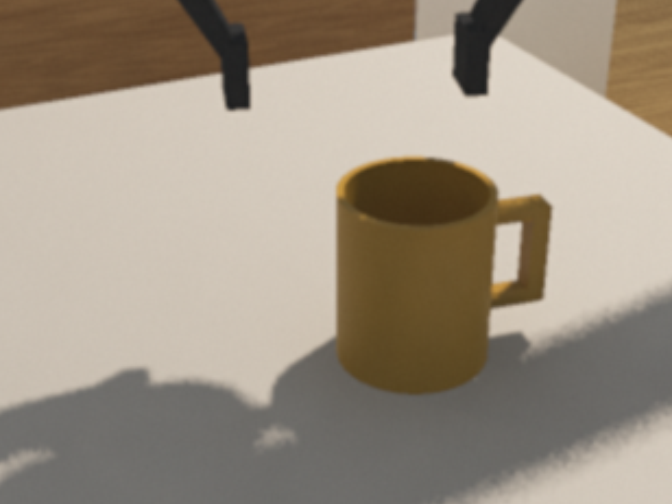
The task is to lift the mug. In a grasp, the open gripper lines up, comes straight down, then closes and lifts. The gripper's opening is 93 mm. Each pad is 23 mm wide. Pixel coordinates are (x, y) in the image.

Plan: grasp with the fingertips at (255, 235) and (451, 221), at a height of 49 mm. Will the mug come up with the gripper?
No
